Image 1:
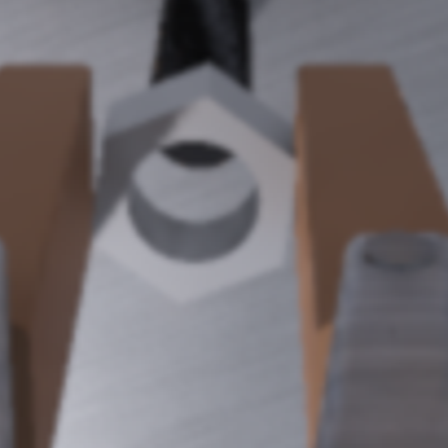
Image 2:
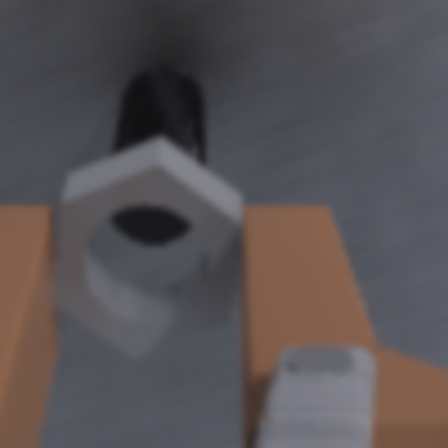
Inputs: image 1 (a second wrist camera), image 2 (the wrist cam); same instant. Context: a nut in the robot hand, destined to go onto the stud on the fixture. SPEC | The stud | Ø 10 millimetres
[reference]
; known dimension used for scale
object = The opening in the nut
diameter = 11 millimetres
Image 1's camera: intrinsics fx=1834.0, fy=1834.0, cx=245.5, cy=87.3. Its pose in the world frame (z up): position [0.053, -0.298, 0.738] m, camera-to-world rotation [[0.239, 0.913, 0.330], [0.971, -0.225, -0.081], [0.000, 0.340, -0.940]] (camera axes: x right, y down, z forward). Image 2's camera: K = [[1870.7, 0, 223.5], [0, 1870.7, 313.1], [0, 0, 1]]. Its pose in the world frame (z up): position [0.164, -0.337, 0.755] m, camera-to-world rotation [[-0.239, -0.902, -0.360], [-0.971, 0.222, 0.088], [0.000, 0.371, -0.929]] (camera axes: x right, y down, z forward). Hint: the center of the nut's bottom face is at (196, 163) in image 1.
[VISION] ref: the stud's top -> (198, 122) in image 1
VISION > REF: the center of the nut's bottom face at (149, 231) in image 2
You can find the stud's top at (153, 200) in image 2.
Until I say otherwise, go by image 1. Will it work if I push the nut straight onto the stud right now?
Yes. It's lined up and straight, so guide it straight on.
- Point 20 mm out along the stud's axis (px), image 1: (192, 210)
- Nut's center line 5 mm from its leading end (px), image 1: (194, 185)
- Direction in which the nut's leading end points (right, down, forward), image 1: [0.00, -0.34, 0.94]
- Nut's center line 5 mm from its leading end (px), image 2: (147, 250)
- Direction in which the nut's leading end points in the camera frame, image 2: [0.00, -0.37, 0.93]
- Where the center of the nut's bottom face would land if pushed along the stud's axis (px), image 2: (153, 199)
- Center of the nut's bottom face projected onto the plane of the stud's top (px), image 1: (198, 123)
